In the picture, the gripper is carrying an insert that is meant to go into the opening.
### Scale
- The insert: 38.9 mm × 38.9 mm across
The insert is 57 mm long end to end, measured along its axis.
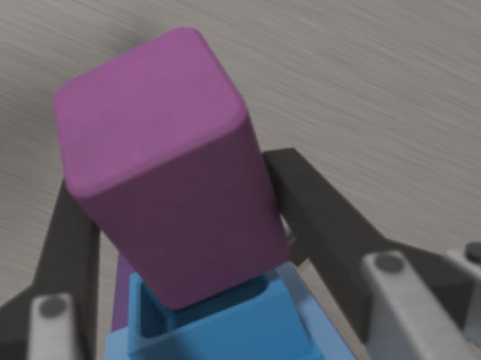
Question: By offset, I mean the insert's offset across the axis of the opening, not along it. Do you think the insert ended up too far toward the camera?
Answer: Yes
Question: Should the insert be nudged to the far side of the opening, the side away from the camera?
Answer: Yes
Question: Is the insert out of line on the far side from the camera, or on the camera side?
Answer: On the camera side, 4 mm.
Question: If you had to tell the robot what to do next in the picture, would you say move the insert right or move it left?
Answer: I'd say move it left.
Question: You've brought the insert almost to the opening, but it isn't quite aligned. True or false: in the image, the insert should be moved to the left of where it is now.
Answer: True
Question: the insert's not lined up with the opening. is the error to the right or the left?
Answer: to the right
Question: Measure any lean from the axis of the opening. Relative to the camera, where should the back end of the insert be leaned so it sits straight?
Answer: Away from the camera
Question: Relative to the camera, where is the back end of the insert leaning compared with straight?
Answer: Toward the camera
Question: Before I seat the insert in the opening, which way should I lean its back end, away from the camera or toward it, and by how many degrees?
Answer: Away from the camera, by 32 degrees.
